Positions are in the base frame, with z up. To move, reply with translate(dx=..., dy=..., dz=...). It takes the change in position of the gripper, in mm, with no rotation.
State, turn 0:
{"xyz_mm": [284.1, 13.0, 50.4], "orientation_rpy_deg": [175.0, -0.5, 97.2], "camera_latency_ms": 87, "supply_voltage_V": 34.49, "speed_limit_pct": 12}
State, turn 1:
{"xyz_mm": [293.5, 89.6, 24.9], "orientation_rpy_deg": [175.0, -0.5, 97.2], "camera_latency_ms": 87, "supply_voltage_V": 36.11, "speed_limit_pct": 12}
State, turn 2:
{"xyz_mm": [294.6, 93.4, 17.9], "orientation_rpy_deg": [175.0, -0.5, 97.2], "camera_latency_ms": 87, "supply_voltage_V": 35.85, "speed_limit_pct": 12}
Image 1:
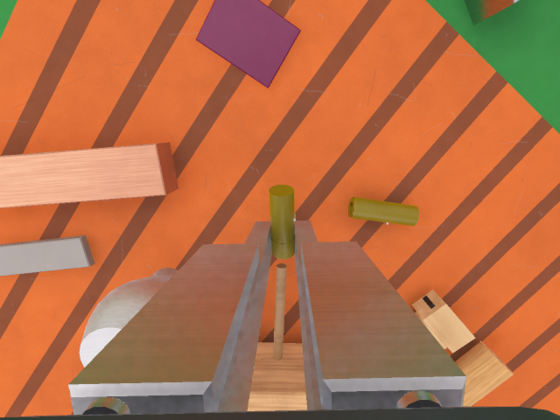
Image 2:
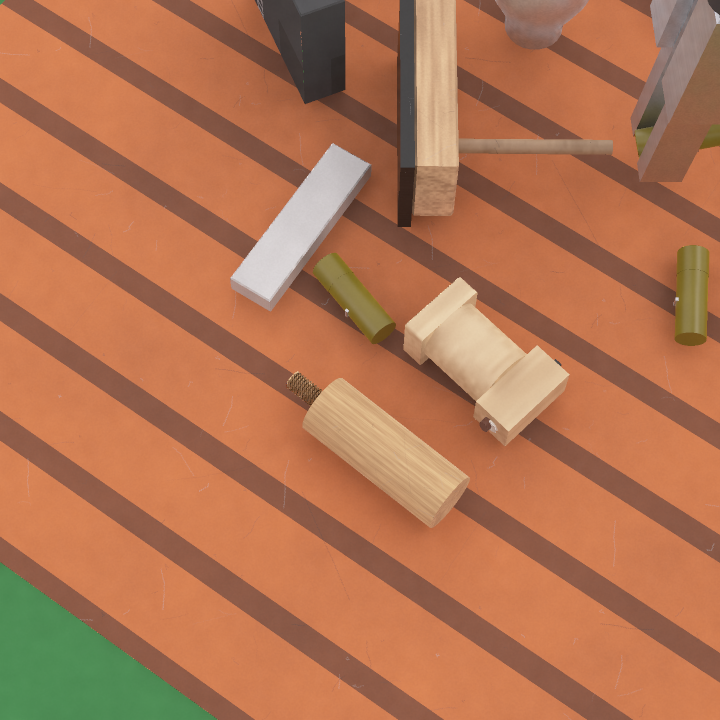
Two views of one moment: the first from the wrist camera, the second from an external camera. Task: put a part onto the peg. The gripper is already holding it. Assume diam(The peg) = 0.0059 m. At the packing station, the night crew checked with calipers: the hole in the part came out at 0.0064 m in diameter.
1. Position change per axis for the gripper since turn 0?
[10.5, 80.4, -32.5]
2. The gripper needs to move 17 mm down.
translate(dx=0.0, dy=0.0, dz=-17.0)
